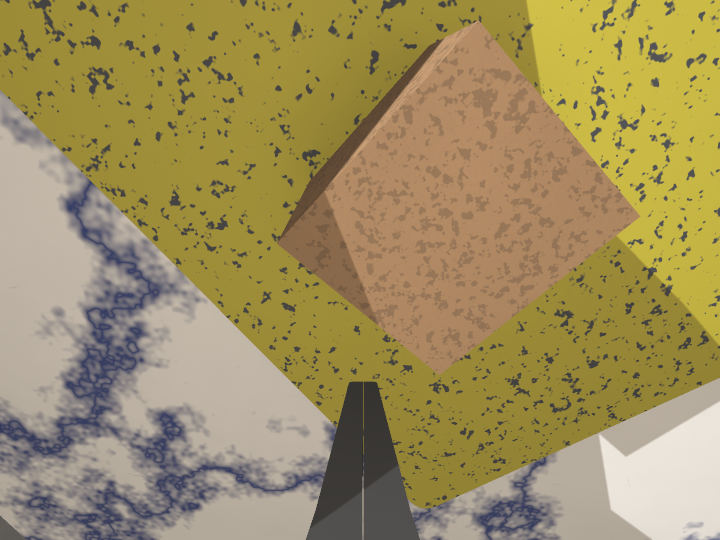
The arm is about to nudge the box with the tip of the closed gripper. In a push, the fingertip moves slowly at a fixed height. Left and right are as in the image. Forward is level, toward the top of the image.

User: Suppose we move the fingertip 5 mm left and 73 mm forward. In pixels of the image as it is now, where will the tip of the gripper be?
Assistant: [347, 220]

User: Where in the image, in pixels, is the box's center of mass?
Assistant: [433, 194]

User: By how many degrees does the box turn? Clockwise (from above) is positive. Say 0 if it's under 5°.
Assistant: 24
